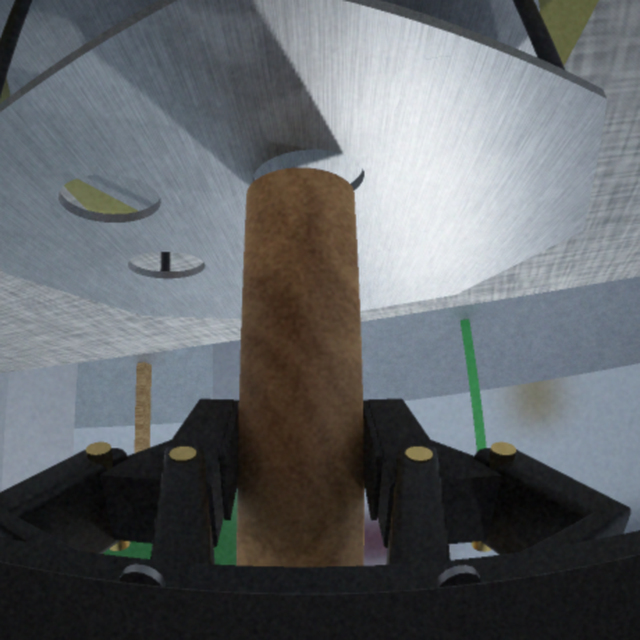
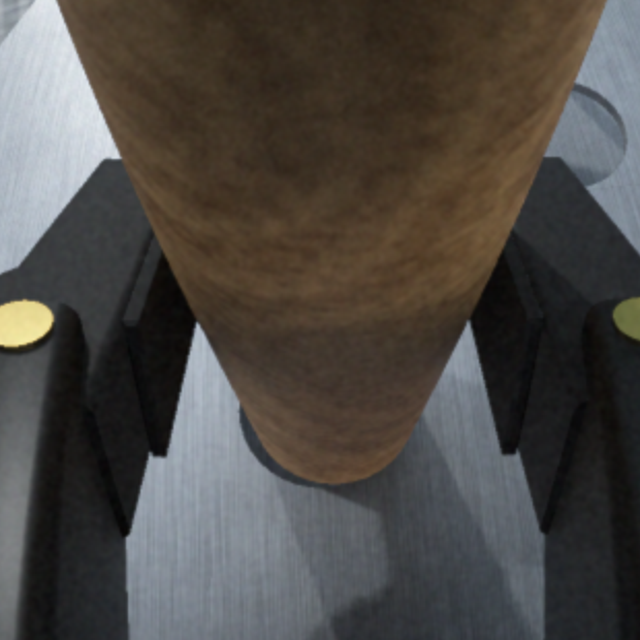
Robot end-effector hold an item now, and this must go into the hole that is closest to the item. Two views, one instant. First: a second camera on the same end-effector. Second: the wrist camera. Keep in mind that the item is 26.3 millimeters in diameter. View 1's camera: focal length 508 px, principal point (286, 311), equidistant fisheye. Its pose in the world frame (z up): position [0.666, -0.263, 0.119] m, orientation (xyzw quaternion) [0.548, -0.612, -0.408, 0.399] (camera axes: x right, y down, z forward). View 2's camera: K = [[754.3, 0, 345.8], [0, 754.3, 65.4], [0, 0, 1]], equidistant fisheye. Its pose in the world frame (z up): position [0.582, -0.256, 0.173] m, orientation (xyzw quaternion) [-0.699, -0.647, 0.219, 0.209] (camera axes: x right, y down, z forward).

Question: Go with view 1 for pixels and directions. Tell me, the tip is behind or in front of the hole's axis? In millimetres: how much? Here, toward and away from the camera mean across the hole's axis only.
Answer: In front, 1 mm
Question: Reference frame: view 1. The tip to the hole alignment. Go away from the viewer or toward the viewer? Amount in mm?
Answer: Away, 1 mm
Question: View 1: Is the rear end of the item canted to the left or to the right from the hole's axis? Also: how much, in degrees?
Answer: Left, 3 deg
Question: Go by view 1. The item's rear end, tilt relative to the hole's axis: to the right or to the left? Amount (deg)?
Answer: Left, 3 deg
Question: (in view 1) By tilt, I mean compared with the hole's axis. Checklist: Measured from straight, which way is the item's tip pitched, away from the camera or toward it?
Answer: The tip is pitched 3° away from the camera.
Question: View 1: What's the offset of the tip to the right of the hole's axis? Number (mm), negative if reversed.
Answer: -2
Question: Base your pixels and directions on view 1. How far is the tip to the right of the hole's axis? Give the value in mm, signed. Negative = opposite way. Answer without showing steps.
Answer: -2
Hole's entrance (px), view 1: (308, 179)
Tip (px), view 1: (300, 197)
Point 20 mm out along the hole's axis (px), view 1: (314, 254)
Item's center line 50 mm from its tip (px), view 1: (301, 406)
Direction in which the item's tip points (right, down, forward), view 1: [0.01, -0.95, 0.30]
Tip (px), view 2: (333, 404)
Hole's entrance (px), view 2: (321, 408)
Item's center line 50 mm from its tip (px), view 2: (332, 297)
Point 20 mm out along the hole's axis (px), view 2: (311, 372)
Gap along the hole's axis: 5 mm
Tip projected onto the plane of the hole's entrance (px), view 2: (335, 412)
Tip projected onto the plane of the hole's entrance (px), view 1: (299, 178)
